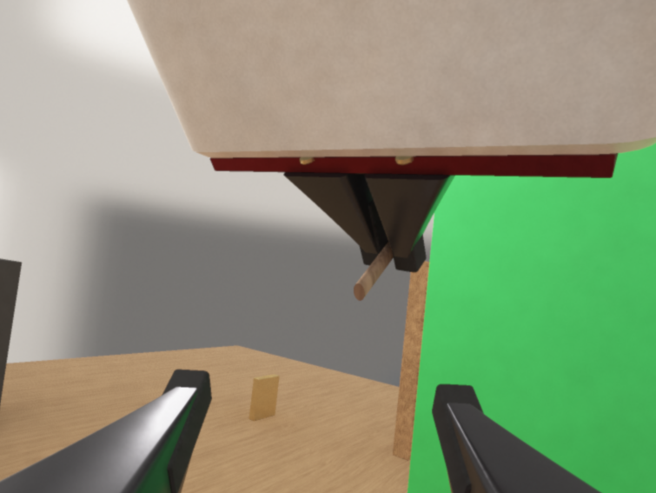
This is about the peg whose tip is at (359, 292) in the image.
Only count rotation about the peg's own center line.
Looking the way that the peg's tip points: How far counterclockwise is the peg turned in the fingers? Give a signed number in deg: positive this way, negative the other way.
+15.9
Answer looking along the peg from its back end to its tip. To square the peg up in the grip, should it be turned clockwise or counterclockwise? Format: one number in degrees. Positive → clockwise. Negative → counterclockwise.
+15.9
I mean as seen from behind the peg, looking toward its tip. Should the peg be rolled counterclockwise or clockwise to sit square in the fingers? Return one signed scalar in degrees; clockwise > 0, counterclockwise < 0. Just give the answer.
+15.9
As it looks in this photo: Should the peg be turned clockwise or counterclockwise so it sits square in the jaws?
Counterclockwise
